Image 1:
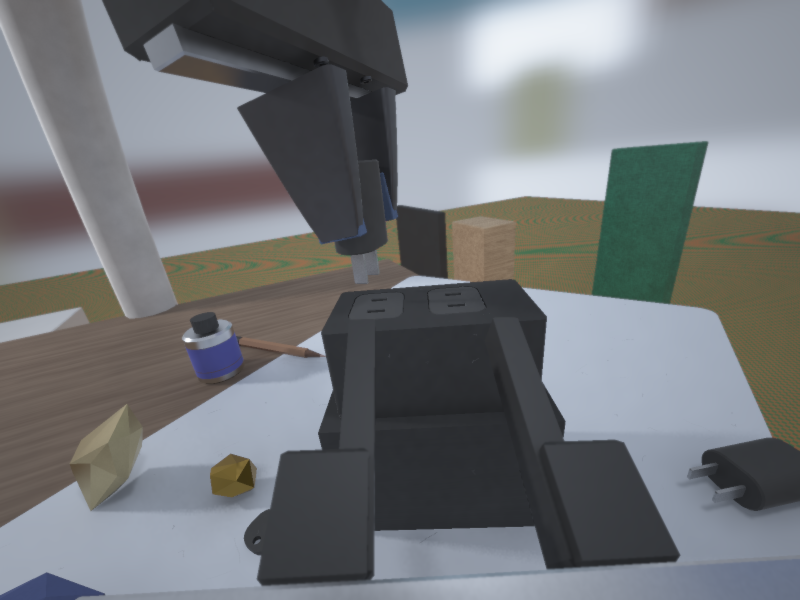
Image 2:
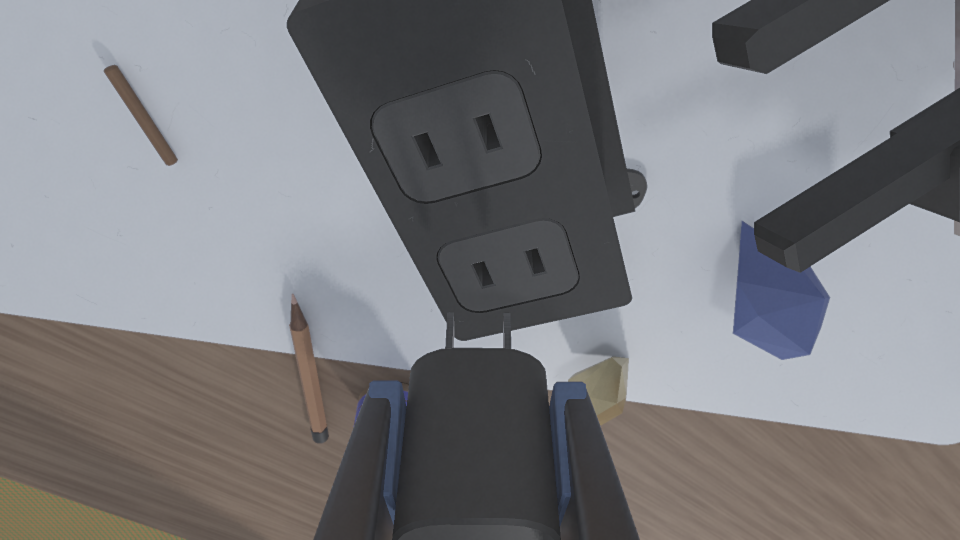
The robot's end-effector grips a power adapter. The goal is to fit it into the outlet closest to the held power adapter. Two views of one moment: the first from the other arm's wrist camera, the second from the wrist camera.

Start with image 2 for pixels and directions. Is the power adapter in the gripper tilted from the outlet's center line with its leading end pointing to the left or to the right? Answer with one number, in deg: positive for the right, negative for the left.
0
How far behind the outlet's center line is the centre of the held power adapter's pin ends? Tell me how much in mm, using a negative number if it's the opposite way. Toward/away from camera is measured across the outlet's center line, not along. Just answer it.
6.7
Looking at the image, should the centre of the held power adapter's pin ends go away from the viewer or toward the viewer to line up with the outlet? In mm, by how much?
6.7 mm toward
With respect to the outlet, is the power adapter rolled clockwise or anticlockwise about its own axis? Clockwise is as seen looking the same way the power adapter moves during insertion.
clockwise
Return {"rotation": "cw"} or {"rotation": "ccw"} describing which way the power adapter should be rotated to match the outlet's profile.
{"rotation": "ccw"}
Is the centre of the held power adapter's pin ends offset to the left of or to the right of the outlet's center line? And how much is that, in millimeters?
7.3 mm left
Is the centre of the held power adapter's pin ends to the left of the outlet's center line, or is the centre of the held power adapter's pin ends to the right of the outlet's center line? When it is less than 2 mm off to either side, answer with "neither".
left
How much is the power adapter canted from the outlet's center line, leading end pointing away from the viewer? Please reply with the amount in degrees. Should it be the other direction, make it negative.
-1
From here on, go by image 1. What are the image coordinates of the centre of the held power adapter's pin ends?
(367, 278)
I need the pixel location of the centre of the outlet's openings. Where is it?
(377, 304)
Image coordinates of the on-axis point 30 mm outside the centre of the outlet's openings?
(369, 241)
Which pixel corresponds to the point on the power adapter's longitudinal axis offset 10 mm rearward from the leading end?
(364, 258)
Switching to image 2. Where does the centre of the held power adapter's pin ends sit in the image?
(478, 320)
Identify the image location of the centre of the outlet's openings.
(509, 268)
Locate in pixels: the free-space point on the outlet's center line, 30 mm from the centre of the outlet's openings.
(514, 371)
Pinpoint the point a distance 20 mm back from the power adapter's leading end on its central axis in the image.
(478, 393)
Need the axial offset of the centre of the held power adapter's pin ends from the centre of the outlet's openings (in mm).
10.0
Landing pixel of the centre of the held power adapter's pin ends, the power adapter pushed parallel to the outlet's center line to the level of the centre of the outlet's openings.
(478, 290)
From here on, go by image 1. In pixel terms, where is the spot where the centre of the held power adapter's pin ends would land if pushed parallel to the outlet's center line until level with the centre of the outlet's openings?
(370, 298)
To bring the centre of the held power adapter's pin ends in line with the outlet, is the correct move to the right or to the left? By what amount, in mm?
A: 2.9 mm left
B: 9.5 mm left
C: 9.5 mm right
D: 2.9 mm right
D
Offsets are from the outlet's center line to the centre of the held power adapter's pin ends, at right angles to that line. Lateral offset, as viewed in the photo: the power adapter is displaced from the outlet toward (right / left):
Left
